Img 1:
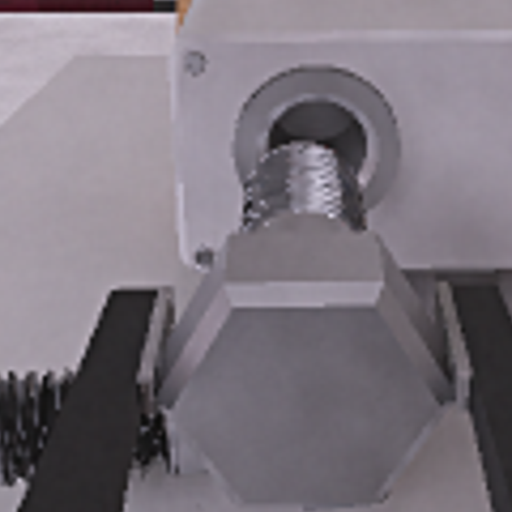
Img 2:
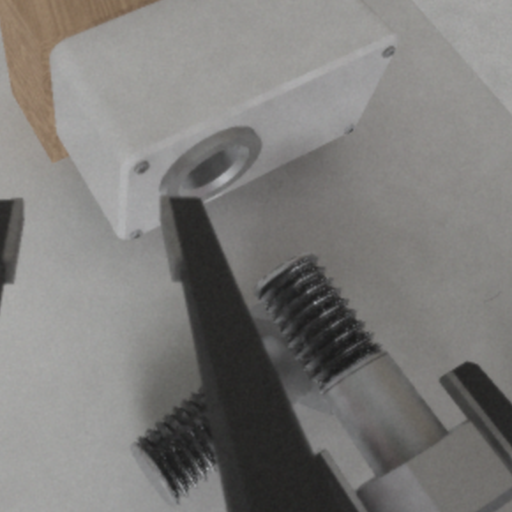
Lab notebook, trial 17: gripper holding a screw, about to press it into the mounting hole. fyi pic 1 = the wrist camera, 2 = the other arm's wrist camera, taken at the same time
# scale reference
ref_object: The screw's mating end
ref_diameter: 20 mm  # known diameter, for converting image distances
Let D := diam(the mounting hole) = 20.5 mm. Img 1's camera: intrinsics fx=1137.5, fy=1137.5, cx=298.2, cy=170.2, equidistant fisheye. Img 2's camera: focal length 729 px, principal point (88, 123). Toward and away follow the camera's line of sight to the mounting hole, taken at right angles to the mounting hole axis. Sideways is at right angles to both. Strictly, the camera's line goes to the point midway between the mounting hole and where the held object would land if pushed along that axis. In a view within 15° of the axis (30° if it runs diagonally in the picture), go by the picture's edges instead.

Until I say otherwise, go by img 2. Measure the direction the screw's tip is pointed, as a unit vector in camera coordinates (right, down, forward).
[-0.46, -0.73, 0.50]
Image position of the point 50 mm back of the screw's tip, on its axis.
(411, 454)
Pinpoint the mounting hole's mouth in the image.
(214, 173)
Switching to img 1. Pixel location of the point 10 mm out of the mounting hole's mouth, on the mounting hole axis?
(317, 169)
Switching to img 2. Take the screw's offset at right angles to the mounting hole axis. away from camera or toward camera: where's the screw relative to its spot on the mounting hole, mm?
toward camera, 6.2 mm
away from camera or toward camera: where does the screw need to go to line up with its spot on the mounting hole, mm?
away from camera, 6.2 mm
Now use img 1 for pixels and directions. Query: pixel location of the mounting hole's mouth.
(317, 151)
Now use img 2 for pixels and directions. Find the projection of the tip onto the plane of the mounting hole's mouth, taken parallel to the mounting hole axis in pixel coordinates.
(208, 167)
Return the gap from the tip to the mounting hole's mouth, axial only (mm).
36.4 mm
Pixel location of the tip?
(282, 272)
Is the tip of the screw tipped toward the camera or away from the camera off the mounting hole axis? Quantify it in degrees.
0.0°
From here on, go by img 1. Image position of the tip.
(302, 195)
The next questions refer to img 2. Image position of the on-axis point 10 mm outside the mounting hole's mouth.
(233, 199)
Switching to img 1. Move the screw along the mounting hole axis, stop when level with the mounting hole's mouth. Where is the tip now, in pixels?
(301, 125)
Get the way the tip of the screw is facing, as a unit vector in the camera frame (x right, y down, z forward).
[0.00, -0.36, 0.93]
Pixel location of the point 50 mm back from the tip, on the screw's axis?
(304, 342)
